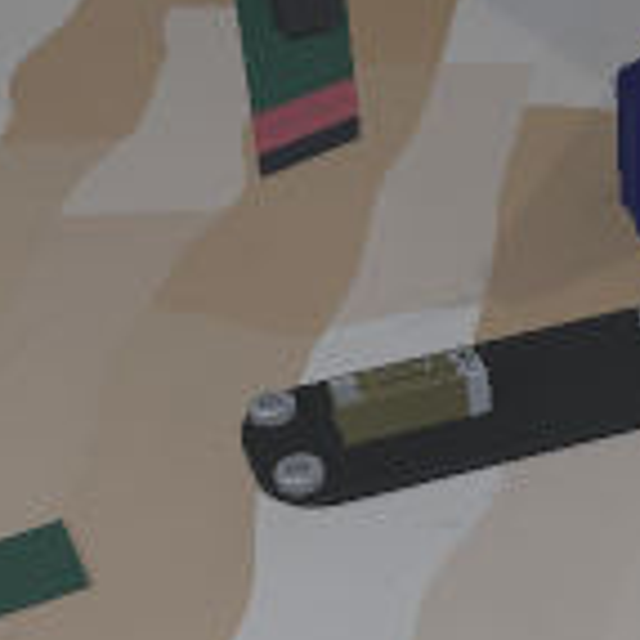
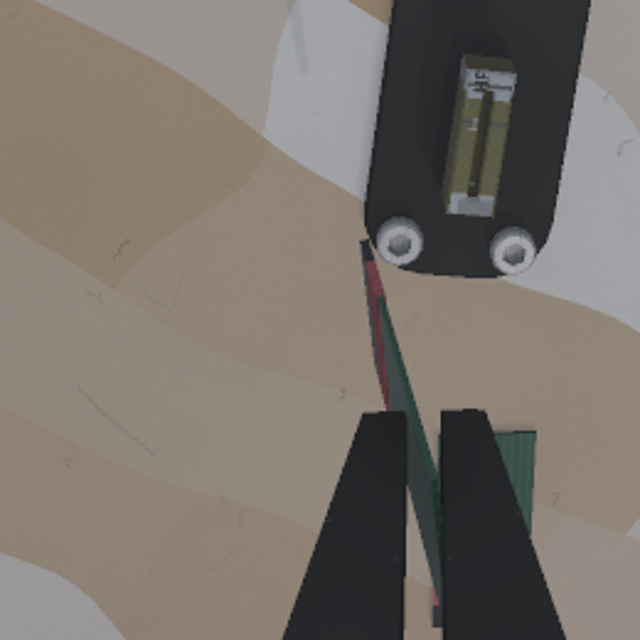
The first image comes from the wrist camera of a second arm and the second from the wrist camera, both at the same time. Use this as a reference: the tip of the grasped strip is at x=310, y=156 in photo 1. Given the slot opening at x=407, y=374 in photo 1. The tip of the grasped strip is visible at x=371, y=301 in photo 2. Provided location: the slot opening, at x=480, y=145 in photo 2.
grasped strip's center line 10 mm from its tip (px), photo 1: x=303, y=95
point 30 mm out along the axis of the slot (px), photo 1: x=387, y=178
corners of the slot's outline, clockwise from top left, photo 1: x=352, y=385, x=460, y=359, x=462, y=364, x=354, y=390
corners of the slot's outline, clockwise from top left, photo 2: x=484, y=90, x=494, y=91, x=477, y=198, x=467, y=197
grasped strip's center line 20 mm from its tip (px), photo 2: x=409, y=438
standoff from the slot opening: 28 mm
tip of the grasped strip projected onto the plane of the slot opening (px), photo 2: x=371, y=184
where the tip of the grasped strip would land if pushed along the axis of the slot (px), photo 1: x=333, y=335
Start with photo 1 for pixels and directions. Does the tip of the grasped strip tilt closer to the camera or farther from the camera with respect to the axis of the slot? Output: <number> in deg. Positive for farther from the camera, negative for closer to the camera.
+9.8
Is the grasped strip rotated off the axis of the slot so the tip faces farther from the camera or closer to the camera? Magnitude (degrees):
9.8° farther
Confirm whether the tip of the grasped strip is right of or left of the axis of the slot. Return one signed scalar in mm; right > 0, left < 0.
-9
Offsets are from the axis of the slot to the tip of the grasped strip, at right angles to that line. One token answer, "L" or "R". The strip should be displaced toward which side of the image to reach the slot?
R
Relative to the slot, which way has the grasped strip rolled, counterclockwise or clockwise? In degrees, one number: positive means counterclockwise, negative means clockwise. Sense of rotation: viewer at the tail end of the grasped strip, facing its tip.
+13.7
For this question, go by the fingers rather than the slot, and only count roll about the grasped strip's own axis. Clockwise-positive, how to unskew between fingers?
+5.4°
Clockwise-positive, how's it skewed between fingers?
-5.4°
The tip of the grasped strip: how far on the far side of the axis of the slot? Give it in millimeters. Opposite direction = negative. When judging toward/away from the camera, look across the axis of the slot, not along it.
+12
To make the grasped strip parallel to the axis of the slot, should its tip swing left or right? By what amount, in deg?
0.1° right
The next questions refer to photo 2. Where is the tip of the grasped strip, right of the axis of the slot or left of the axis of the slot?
left
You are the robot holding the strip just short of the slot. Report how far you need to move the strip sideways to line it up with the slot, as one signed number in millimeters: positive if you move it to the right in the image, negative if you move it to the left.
+15 mm
